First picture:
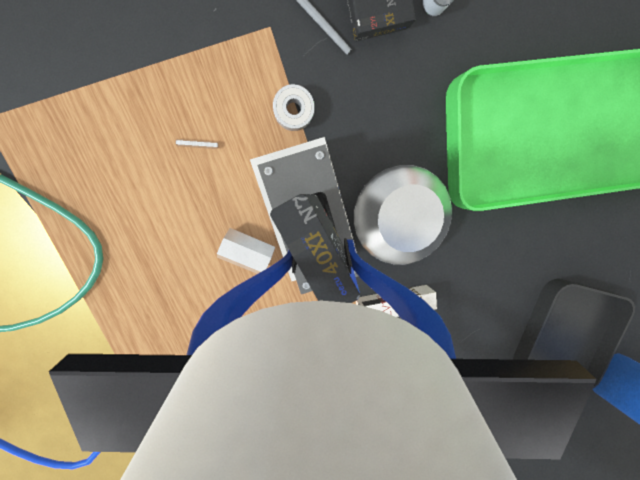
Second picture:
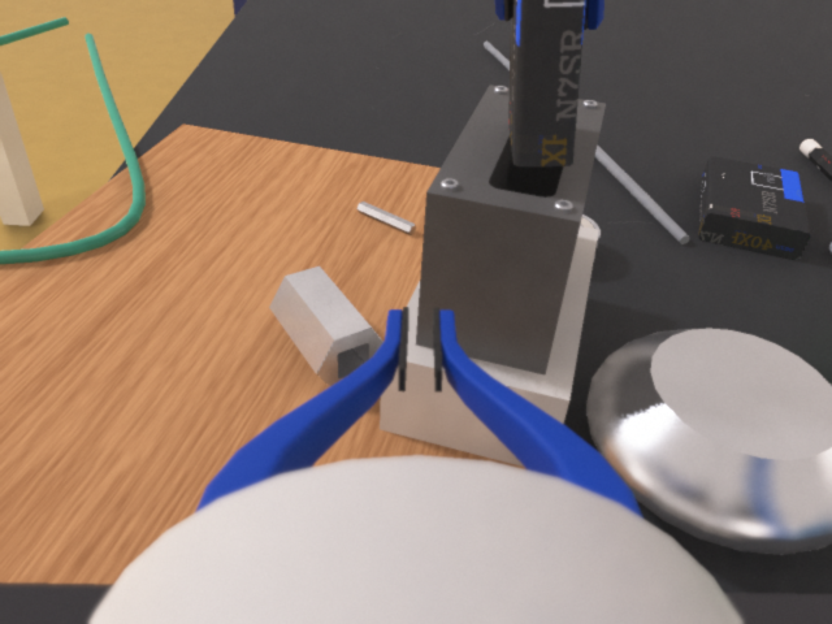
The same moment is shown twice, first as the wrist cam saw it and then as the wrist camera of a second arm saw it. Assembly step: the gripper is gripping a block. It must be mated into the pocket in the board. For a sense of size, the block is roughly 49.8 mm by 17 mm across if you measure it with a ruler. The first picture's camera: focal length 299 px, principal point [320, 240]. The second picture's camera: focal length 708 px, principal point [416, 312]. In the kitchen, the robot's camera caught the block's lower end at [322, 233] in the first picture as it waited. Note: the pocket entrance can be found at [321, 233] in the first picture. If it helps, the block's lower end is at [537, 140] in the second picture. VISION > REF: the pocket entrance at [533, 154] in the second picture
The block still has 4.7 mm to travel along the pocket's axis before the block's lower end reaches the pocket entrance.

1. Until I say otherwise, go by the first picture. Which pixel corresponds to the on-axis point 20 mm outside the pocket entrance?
[325, 240]
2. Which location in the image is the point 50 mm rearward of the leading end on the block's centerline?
[318, 247]
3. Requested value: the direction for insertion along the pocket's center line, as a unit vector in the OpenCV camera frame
[-0.10, -0.21, 0.97]
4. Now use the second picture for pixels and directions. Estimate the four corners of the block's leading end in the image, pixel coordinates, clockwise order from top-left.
[507, 118], [557, 117], [574, 166], [513, 167]
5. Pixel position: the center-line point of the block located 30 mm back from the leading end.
[542, 39]
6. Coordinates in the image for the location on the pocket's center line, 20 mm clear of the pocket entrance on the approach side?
[544, 93]
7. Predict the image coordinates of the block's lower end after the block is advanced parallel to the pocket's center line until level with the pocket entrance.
[535, 154]
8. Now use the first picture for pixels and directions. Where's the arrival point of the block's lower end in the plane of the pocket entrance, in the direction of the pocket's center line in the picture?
[321, 232]
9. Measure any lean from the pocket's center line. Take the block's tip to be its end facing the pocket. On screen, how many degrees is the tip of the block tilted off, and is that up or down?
4°, down
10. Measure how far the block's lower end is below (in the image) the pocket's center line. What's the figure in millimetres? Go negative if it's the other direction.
-0.7
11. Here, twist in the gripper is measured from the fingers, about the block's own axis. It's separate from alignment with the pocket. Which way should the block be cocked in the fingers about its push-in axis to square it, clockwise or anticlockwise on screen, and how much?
clockwise, 29°
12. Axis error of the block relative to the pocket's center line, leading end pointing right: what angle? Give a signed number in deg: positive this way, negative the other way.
+9
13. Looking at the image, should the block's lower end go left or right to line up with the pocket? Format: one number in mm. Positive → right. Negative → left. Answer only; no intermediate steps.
-0.1
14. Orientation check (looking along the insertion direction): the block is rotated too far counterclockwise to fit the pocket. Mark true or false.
True
